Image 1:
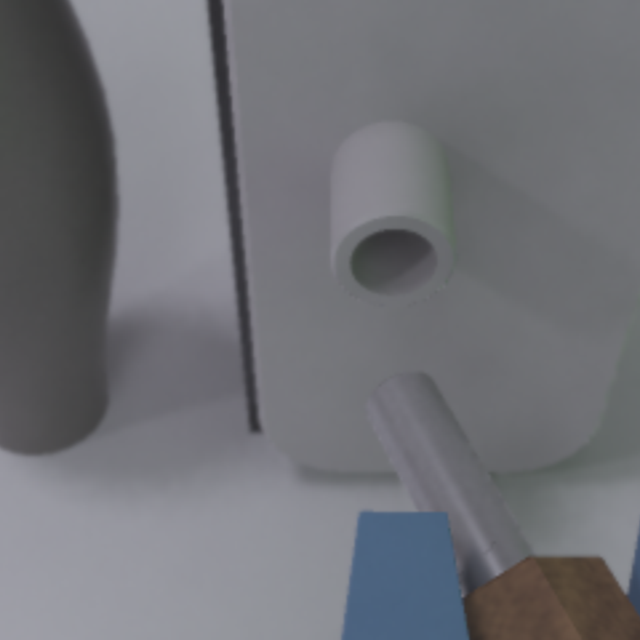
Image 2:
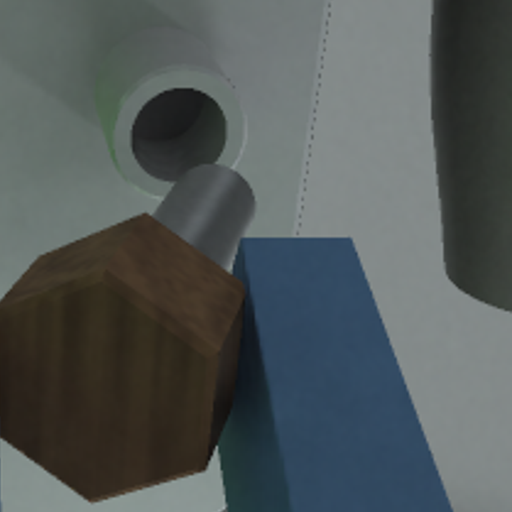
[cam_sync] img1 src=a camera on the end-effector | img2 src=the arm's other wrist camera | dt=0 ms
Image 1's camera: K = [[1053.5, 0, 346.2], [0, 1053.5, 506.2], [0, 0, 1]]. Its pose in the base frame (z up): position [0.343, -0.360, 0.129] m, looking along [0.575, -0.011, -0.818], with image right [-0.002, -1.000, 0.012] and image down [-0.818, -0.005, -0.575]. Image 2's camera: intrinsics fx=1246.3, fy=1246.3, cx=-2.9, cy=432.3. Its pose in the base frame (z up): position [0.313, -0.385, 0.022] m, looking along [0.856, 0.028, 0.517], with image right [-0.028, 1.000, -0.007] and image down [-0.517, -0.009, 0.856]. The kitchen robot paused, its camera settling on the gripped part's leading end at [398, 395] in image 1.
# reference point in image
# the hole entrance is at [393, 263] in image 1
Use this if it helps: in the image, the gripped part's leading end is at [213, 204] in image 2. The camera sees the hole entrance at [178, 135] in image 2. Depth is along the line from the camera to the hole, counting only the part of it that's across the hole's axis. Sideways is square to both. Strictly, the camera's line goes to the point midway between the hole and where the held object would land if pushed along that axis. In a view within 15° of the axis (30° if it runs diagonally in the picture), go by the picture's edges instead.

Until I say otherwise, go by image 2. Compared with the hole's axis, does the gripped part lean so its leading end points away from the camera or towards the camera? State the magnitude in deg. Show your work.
Leading end at [213, 204]
30 mm back along its center line: [109, 373]
If it were straight, that would be at [305, 392]
The difference has a component of 83.7 px towards the camera
At about 14.87 px/mm, that's 83.7 / 14.87 = 5.6 mm
Its tail end leans asin(5.6 / 30) = 11° that way, so its leading end points away from the camera
So: away, 11 deg
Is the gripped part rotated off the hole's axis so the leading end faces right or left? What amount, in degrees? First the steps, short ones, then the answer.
Leading end at [213, 204]
30 mm back along its center line: [109, 373]
If it were straight, that would be at [305, 392]
The difference has a component of 166.9 px left
At about 17.45 px/mm, that's 166.9 / 17.45 = 9.6 mm
Its tail end leans asin(9.6 / 30) = 19° that way, so its leading end points right
So: right, 19 deg
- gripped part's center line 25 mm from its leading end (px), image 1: [526, 624]
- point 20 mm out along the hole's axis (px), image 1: [400, 418]
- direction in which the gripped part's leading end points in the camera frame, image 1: [-0.37, -0.77, 0.52]
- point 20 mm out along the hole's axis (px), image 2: [219, 218]
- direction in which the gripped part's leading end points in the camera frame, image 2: [0.34, -0.48, 0.81]
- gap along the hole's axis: 17.2 mm
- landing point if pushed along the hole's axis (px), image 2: [179, 135]
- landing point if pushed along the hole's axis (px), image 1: [393, 263]
